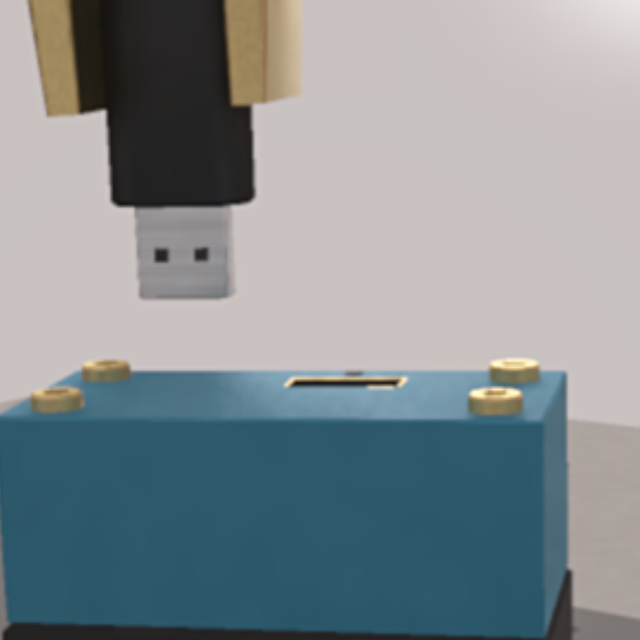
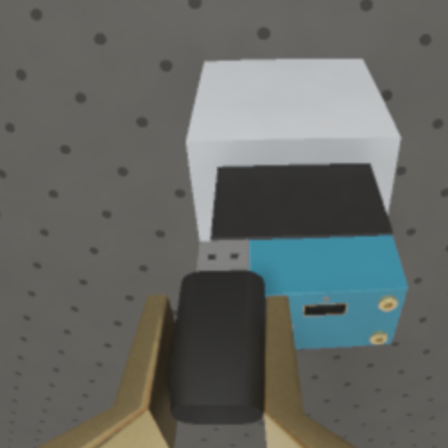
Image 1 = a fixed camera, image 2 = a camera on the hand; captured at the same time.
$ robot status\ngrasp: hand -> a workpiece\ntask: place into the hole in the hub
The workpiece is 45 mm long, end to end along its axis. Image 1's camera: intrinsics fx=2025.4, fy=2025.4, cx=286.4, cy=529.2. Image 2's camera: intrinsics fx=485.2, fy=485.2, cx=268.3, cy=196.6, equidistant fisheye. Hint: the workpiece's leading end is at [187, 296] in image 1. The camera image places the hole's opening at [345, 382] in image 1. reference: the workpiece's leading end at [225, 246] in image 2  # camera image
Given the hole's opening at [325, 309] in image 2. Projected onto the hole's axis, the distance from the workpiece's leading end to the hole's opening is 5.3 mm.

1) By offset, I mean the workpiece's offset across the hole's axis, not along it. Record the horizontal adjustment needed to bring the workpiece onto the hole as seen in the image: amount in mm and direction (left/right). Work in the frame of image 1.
19 mm right
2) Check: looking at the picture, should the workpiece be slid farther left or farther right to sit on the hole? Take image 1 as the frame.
Farther right
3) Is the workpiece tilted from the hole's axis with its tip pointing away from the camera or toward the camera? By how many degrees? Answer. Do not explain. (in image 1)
0°
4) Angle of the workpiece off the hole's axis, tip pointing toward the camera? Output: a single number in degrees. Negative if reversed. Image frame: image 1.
0
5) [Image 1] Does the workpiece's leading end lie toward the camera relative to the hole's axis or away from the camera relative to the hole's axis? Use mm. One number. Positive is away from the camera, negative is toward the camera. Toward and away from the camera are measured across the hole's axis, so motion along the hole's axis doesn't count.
38
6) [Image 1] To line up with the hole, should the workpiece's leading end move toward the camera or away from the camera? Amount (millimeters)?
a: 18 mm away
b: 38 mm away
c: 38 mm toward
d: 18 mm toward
c
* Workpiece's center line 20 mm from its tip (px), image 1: [180, 141]
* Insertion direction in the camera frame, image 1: [0.04, 0.97, 0.25]
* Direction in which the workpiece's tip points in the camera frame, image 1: [0.04, 0.97, 0.24]
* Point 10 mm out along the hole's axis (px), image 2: [328, 336]
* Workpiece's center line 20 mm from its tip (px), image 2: [221, 311]
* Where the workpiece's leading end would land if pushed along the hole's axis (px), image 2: [226, 231]
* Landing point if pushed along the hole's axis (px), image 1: [189, 337]
